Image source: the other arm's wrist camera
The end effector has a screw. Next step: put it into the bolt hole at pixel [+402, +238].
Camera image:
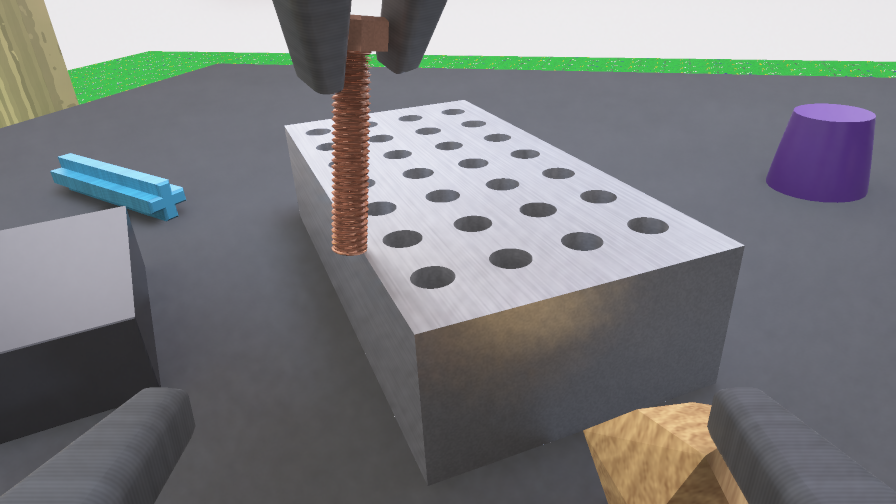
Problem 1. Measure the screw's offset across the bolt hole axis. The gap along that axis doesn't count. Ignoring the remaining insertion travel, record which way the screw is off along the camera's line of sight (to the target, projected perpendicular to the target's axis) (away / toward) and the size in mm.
Toward, 4.1 mm

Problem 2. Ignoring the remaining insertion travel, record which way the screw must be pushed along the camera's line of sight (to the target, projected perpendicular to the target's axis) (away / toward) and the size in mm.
Away, 4.1 mm

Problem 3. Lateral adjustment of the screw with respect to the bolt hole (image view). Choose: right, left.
Right

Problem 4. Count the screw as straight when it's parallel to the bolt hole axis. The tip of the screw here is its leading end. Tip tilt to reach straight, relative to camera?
6° away from the camera.

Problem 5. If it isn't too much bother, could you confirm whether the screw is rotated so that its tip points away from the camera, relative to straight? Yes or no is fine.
No

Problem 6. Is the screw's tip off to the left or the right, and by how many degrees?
The left, 8°

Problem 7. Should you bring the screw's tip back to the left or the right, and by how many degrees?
The right, 8°

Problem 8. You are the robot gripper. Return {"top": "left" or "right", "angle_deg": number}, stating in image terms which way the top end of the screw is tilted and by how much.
{"top": "right", "angle_deg": 8}
